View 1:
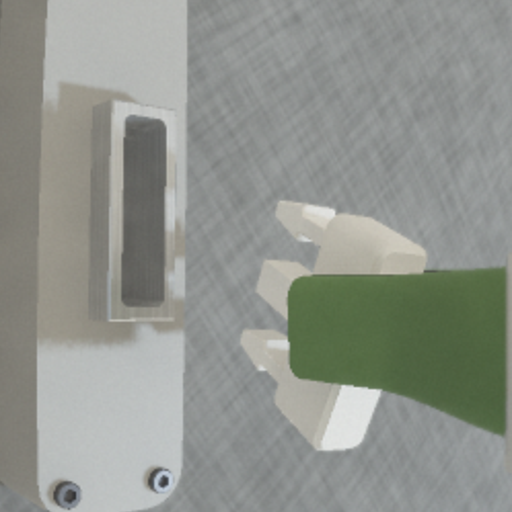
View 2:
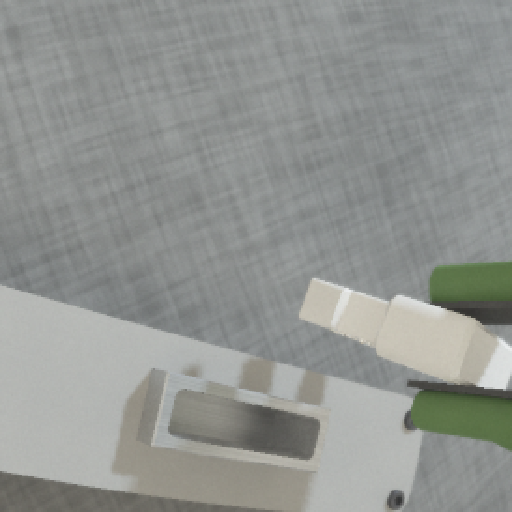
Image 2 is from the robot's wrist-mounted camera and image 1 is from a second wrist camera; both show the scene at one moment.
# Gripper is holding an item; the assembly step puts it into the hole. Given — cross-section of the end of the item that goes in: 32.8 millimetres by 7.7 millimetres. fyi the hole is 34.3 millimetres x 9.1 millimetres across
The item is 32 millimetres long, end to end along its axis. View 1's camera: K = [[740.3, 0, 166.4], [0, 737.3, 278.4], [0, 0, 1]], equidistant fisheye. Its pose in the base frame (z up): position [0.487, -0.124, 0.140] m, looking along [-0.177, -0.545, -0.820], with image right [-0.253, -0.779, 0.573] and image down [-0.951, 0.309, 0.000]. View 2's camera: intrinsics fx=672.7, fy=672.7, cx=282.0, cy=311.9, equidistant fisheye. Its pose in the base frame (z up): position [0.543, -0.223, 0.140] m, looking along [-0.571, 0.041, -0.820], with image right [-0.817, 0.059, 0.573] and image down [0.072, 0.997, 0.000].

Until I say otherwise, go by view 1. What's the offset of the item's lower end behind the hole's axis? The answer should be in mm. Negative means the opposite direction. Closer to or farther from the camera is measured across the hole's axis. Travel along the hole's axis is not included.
24.5
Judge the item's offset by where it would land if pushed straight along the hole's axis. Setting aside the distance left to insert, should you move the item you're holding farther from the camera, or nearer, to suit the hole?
Nearer
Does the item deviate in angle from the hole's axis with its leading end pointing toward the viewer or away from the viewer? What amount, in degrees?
14° away
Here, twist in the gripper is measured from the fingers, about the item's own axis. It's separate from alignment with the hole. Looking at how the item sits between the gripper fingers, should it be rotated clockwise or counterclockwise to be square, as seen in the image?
Counterclockwise
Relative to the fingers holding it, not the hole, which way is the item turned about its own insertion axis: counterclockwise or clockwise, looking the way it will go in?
Clockwise
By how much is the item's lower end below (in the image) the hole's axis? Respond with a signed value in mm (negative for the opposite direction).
13.4
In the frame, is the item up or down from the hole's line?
It's down from the line in the frame.
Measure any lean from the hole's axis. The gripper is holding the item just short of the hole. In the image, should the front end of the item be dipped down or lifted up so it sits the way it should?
down
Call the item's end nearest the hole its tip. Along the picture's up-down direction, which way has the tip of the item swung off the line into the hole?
Upward
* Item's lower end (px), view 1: [275, 275]
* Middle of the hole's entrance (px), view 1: [144, 210]
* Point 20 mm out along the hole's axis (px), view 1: [215, 201]
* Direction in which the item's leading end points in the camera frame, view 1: [-0.36, -0.39, 0.85]
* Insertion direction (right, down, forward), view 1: [-0.57, 0.00, 0.82]
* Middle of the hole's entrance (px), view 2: [249, 427]
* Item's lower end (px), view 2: [340, 313]
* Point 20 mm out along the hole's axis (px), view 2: [312, 443]
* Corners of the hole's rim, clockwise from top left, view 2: [177, 386], [321, 418], [312, 461], [166, 436]
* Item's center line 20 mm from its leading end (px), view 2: [430, 344]
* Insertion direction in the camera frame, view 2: [-0.57, 0.00, 0.82]
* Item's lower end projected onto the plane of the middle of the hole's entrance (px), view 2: [320, 313]
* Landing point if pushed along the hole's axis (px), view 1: [252, 275]
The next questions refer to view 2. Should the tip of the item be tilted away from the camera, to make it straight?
Yes
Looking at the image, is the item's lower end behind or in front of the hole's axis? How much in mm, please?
13.9 mm behind
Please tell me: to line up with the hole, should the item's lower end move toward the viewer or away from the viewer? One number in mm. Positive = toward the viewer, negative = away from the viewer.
13.9
